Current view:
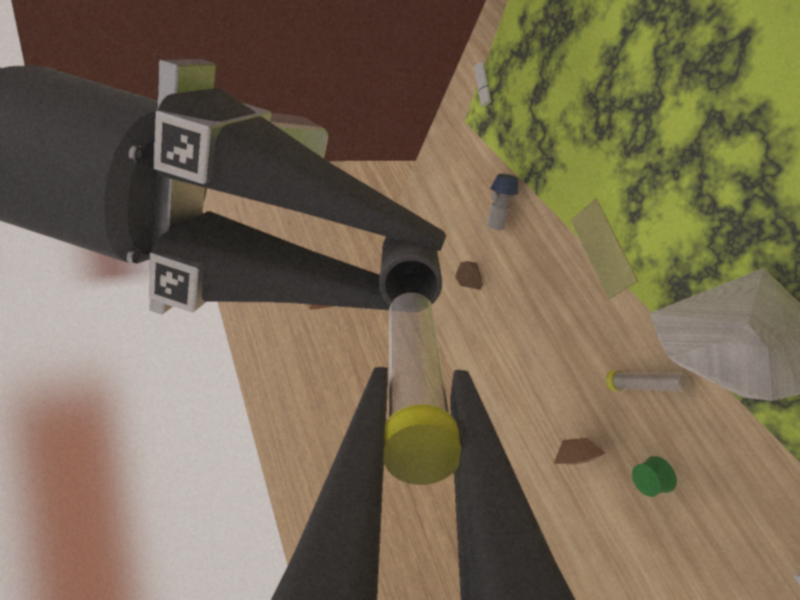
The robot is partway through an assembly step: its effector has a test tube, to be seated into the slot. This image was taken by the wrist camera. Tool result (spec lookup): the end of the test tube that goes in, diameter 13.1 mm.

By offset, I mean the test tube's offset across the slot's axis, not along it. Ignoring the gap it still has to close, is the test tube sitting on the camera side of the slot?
No
